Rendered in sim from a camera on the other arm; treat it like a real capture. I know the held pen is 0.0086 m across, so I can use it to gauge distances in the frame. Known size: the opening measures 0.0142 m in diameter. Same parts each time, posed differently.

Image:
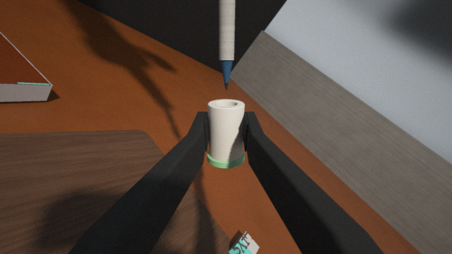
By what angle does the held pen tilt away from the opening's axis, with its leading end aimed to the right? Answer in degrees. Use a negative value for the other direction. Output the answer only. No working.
0

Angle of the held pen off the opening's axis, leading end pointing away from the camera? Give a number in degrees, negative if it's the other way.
0

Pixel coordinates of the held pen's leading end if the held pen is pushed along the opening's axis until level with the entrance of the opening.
(226, 103)

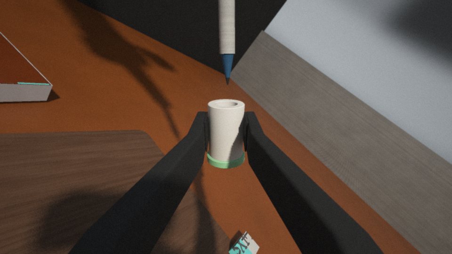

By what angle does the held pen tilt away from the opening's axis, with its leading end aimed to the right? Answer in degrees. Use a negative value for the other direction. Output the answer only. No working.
+1

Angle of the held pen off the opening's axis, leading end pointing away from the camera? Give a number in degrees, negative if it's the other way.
-1

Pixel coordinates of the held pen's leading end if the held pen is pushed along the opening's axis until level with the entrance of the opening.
(227, 104)

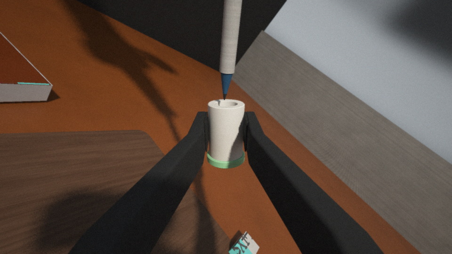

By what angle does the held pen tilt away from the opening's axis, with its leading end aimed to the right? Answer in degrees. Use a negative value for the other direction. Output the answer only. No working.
-5

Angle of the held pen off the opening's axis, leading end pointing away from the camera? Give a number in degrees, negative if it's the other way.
+10

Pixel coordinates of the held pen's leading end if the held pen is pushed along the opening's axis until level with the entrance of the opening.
(224, 103)

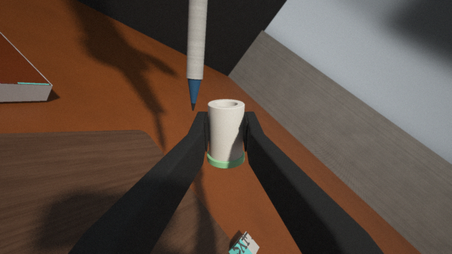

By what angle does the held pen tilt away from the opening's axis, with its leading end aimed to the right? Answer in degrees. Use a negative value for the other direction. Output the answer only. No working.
-5

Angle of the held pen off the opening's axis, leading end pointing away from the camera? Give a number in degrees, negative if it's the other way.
-2

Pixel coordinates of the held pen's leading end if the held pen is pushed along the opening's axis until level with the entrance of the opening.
(192, 110)

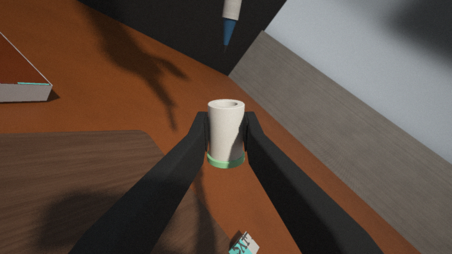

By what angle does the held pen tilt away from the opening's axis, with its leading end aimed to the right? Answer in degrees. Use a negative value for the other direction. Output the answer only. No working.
-10

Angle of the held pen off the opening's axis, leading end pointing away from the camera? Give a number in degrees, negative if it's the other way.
+7

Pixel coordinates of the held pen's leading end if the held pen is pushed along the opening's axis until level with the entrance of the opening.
(223, 104)
